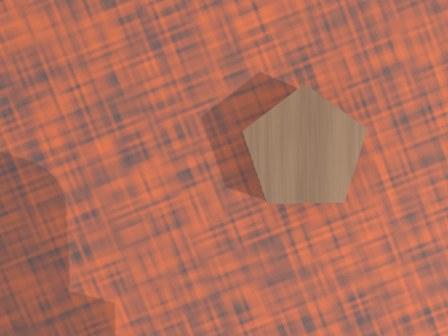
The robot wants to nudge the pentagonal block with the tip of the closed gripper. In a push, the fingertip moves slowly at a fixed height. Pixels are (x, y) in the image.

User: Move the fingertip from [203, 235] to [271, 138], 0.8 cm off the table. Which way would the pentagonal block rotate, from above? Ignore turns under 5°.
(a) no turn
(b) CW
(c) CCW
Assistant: b
